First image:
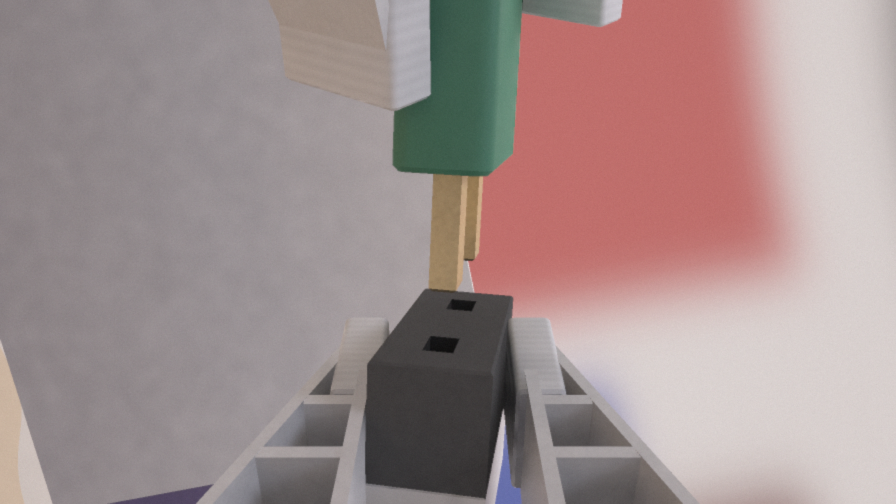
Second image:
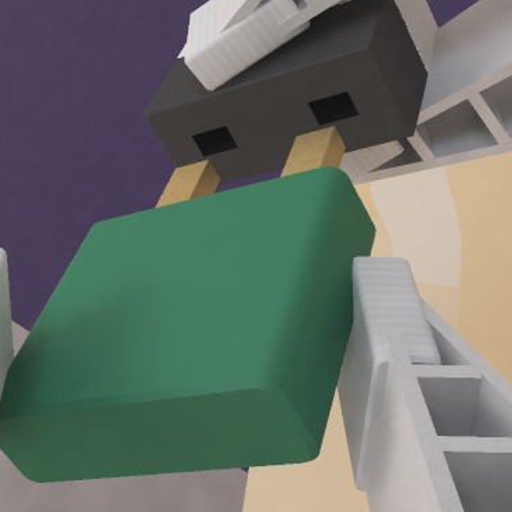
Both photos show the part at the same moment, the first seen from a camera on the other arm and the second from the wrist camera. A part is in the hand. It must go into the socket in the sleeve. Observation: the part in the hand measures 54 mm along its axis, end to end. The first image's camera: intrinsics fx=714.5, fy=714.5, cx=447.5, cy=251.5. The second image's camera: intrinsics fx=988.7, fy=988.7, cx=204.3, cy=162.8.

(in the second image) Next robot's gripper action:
It's lined up and straight, so guide it straight in.
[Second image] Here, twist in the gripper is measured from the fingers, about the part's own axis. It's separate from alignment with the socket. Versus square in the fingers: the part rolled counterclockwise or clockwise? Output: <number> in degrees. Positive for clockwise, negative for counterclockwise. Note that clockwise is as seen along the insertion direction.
-31.6
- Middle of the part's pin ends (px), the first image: (456, 271)
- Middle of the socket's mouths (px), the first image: (452, 322)
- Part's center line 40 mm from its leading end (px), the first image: (469, 9)
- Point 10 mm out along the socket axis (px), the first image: (455, 262)
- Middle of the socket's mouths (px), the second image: (271, 125)
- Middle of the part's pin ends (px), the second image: (258, 156)
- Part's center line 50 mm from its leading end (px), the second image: (148, 410)
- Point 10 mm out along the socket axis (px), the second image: (255, 162)
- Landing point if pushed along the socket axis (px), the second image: (271, 124)
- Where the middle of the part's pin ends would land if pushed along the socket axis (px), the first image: (453, 323)
